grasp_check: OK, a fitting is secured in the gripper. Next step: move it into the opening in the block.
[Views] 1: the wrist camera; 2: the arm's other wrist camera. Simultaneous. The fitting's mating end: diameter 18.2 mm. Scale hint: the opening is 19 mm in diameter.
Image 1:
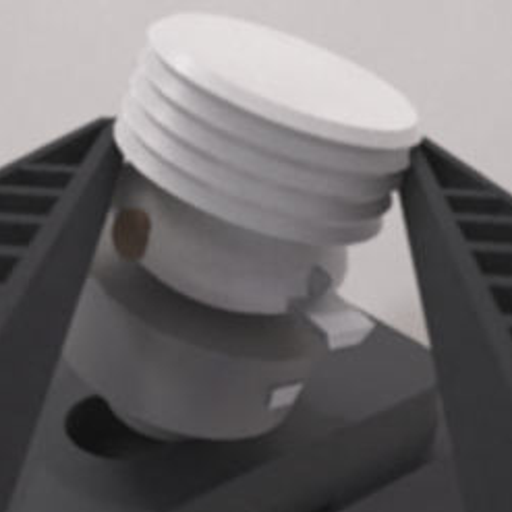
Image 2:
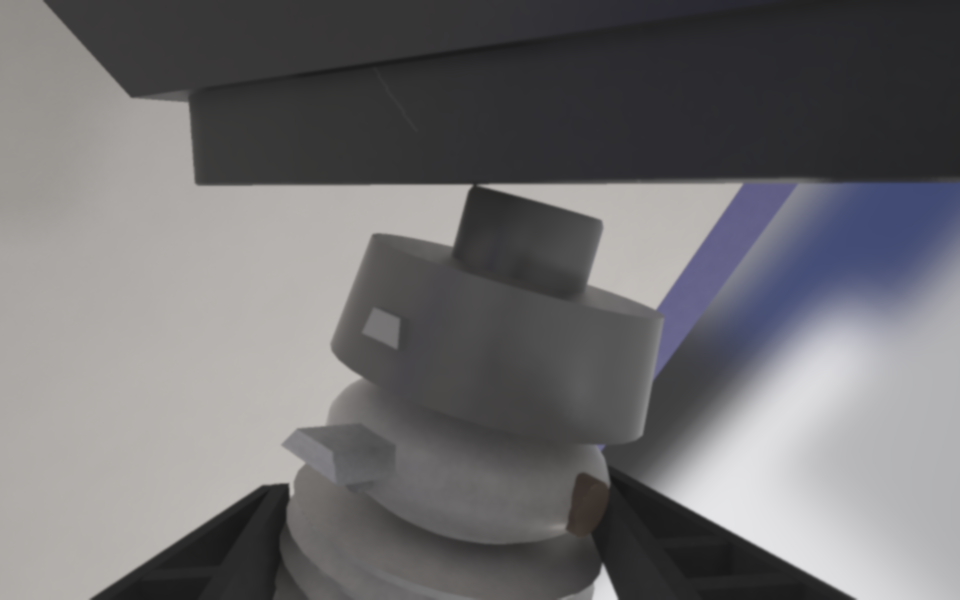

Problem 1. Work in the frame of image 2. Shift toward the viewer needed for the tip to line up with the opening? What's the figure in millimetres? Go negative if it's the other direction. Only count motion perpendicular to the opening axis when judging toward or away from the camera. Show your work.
Image 2: tip at [537, 202], opening at [576, 182]
Image 1: tip at [157, 404], opening at [126, 422]
Let g be the gap along the axis, d the offset away from image 2's camera, and s the offset to the right in image 2
s ≈ -4.9 mm
In image 2 it looks 2.5 mm out along the axis: 1.0 g - 0.01 d = 2.5
In image 1 it looks 2.8 mm out along the axis: 0.84 g + 0.55 d - 0.03 s = 2.8
Solving: g = 2.5 mm, d = 1.0 mm
=> +1.0

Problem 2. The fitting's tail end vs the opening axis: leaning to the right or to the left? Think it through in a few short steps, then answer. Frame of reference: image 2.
Tip at [537, 202]
50 mm back along its center line: [438, 554]
If it were straight, that would be at [537, 560]
The difference has a component of 97.2 px to the left
At about 7.15 px/mm, that's 97.2 / 7.15 = 13.6 mm
Its tail end leans asin(13.6 / 50) = 16° that way, so its tip points to the right
=> left

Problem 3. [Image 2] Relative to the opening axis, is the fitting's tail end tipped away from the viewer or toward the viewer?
toward

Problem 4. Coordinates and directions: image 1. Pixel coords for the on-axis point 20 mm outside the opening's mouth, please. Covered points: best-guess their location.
[131, 309]

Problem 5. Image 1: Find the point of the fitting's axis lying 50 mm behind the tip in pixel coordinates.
[266, 130]

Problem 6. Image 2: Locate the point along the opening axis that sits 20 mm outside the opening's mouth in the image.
[575, 336]

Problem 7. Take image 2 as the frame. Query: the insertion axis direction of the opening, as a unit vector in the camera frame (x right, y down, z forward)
[-0.01, -0.99, -0.16]

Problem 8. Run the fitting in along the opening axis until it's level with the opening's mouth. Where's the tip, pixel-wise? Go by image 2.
[537, 182]

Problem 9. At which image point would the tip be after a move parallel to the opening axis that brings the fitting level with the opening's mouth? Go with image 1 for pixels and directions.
[157, 418]

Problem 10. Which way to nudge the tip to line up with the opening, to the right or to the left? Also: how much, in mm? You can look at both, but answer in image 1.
left, 4.9 mm

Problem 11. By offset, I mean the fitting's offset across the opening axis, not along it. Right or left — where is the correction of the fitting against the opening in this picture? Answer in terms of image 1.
Left
